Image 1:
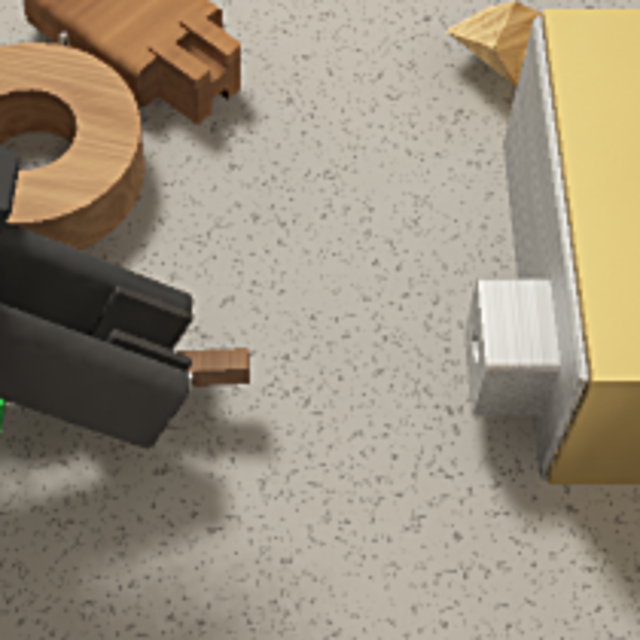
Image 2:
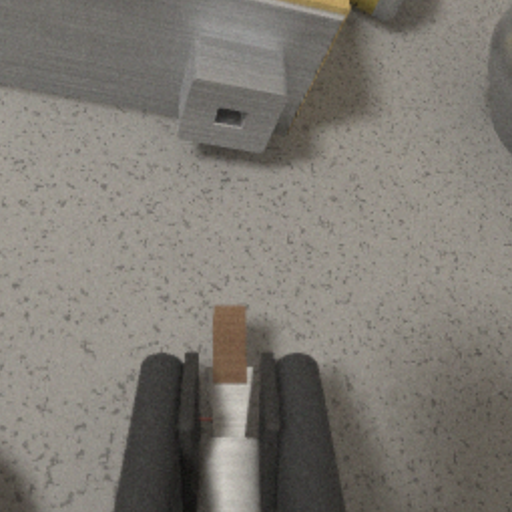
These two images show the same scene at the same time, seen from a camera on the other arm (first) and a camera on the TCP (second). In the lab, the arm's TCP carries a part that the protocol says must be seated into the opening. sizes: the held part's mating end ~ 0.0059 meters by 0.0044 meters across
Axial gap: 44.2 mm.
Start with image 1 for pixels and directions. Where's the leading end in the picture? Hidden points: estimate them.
(249, 365)

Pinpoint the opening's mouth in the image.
(474, 348)

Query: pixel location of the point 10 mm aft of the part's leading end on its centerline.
(199, 368)

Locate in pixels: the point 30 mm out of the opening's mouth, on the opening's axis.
(322, 348)

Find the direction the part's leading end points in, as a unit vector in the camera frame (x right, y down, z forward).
[1.00, -0.05, -0.05]

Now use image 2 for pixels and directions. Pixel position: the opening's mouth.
(230, 118)

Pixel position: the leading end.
(229, 309)

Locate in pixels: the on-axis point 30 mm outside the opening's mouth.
(229, 232)

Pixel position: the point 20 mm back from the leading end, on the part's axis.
(229, 420)

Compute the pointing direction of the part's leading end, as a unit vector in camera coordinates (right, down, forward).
[0.00, -0.86, 0.51]

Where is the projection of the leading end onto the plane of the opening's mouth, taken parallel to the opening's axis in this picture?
(230, 132)

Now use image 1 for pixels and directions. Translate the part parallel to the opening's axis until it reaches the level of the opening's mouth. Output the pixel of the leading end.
(471, 365)

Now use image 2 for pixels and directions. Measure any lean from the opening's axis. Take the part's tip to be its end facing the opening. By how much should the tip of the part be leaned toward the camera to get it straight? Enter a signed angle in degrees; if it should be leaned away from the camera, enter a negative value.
-3.8°

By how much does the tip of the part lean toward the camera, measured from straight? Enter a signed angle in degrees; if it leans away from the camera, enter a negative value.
3.8°

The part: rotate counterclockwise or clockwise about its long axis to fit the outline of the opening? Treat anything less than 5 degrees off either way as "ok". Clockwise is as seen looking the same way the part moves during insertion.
clockwise

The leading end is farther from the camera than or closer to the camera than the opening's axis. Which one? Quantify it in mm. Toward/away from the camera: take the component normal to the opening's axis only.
5 mm farther

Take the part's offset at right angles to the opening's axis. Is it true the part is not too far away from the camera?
No

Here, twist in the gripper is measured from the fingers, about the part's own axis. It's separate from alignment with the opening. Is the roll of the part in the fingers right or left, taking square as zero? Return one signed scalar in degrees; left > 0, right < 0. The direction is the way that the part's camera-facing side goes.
0.0
